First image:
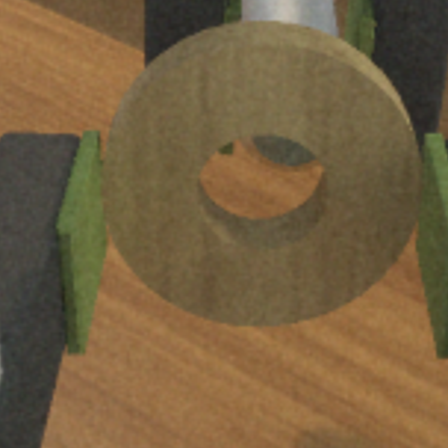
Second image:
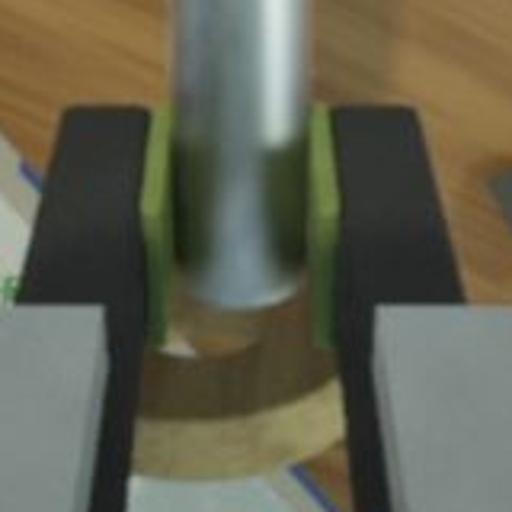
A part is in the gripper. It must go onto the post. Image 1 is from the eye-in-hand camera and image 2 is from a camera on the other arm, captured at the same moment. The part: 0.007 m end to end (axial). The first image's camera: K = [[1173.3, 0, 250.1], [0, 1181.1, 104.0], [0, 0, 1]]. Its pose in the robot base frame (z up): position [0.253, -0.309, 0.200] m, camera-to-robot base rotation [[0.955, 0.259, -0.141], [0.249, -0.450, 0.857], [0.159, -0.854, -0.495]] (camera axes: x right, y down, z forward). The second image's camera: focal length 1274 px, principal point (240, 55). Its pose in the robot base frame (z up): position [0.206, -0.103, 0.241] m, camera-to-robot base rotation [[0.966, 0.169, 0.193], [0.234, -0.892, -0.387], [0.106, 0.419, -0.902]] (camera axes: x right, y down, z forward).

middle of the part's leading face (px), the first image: (260, 163)
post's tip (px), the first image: (292, 128)
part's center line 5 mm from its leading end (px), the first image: (261, 183)
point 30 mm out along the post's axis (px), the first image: (297, 259)
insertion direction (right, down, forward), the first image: [0.01, -0.44, 0.90]
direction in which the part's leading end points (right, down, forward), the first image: [-0.03, -0.43, 0.90]
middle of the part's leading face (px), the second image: (205, 317)
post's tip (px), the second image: (240, 286)
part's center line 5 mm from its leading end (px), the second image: (207, 355)
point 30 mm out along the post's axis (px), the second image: (240, 506)
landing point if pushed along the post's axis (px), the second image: (204, 275)
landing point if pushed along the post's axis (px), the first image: (260, 143)
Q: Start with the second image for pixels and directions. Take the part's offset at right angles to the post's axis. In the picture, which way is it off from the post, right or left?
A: left
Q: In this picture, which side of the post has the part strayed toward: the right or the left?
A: It has strayed toward the left.
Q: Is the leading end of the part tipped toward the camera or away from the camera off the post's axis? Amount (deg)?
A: away, 0.7 degrees
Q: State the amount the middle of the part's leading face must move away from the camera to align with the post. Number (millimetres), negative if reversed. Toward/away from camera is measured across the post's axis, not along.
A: -2.4
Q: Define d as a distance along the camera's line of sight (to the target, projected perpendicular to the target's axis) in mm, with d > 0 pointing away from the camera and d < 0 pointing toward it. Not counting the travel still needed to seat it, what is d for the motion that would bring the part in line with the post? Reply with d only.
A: -2.4
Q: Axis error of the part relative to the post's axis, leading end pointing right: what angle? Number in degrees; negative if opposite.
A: -2.4
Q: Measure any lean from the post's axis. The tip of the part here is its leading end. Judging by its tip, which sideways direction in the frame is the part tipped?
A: Left
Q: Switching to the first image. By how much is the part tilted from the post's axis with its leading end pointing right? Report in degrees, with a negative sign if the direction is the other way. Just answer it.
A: -2.5
